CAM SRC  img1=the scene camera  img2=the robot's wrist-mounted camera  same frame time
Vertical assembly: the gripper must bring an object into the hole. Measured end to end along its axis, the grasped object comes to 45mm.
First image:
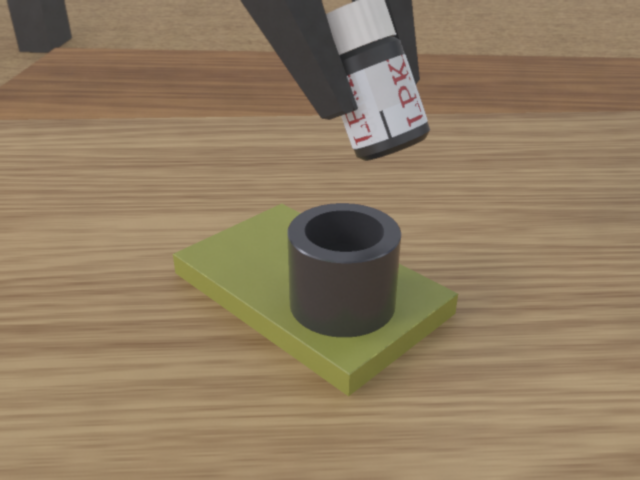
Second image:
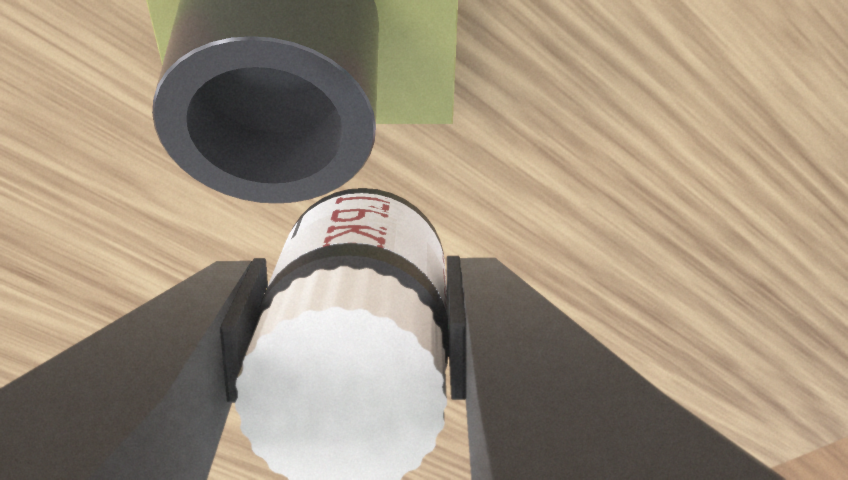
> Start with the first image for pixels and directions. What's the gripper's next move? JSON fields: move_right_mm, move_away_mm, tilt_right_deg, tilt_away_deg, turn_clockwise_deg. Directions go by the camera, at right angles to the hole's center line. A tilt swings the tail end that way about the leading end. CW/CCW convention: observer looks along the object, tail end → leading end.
{"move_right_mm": -15.0, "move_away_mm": -10.0, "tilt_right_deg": 23, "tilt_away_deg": -19, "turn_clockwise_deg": 0}
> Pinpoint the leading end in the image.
[394, 149]
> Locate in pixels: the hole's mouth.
[344, 230]
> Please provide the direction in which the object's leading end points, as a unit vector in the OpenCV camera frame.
[0.35, 0.92, 0.19]
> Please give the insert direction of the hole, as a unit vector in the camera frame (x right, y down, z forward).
[0.00, 0.84, 0.53]
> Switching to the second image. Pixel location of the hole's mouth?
[265, 128]
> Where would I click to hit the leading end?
[365, 260]
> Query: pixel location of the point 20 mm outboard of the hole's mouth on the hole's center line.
[252, 215]
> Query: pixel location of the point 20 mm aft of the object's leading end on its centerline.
[356, 313]
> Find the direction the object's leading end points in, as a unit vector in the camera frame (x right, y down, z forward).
[0.00, -0.33, 0.94]
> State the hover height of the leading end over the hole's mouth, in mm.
24.9
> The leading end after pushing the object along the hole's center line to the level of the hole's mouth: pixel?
[369, 150]
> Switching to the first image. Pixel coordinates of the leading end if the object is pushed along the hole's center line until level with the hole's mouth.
[390, 216]
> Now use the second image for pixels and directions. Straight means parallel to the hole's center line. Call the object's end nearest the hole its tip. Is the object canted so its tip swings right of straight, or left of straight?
Right
